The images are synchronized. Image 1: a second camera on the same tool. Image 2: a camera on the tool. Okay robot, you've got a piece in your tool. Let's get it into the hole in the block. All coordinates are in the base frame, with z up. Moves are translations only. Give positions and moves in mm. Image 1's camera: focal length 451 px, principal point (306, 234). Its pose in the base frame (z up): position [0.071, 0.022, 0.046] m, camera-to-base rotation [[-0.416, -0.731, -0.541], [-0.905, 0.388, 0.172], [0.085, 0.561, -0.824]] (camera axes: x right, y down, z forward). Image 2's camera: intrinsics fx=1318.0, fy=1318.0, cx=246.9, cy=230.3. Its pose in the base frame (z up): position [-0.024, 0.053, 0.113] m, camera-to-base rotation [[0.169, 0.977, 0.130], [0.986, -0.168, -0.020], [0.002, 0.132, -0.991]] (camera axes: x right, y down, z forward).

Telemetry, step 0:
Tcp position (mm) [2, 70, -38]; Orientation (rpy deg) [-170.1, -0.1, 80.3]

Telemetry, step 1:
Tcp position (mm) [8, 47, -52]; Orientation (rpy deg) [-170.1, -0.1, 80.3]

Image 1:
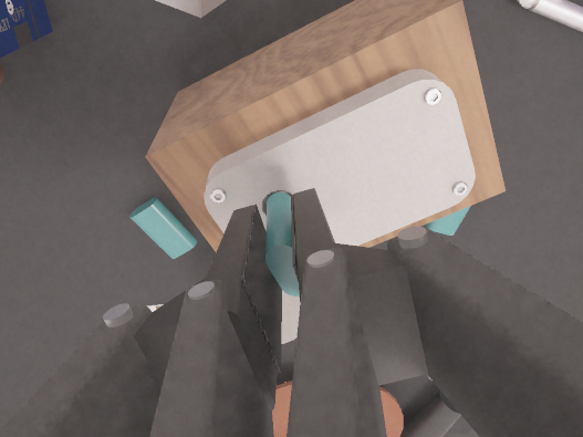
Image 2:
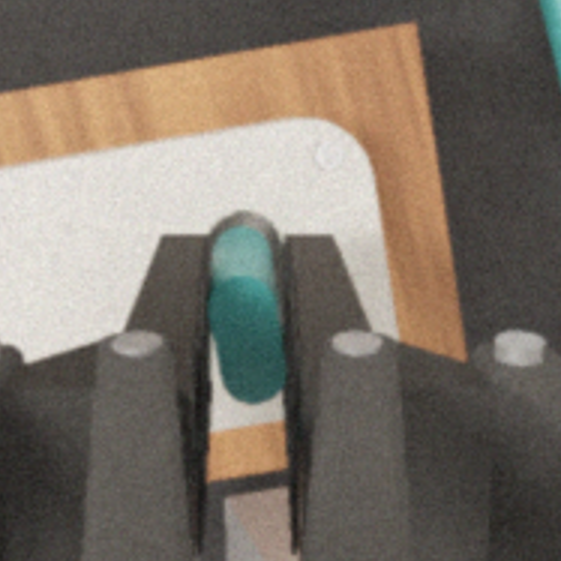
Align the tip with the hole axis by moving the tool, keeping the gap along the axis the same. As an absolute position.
[7, 47, -52]

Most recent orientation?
[-170.1, -0.1, 80.3]

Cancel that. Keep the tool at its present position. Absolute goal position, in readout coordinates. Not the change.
[8, 47, -52]
